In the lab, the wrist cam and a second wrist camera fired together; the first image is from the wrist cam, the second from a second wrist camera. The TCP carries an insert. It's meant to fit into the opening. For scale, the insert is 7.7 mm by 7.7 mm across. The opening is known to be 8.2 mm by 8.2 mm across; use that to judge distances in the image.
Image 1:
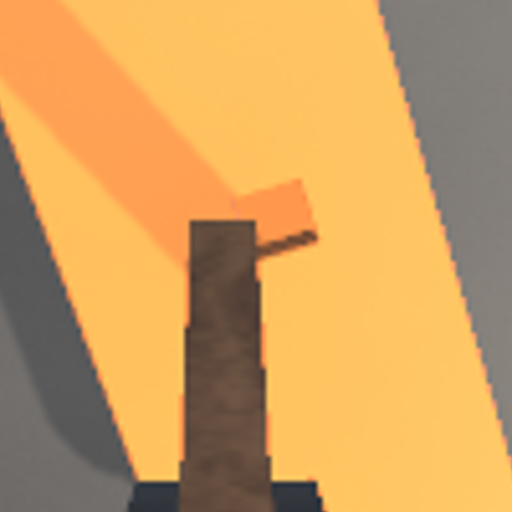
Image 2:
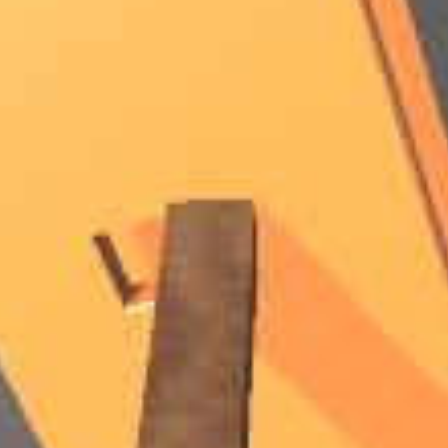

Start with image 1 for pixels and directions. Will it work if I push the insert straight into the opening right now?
No. Swing the insert's tail end 2° right, pivoting on its leading end. Turn it 17° counterclockwise, as seen from its tail end. Shift the insert 6.4 mm right and 2.5 mm to the near side. Then push it straight in.
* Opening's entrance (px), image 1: [274, 221]
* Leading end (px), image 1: [223, 249]
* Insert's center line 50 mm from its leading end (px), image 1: [225, 474]
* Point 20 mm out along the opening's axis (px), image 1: [288, 294]
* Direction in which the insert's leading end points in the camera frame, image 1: [0.01, -0.32, 0.95]
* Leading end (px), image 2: [213, 235]
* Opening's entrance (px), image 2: [150, 263]
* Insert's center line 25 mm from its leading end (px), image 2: [198, 403]
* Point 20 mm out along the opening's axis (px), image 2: [123, 395]
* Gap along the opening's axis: 0.3 mm
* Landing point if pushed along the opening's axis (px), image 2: [214, 233]
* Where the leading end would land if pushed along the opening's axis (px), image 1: [223, 248]
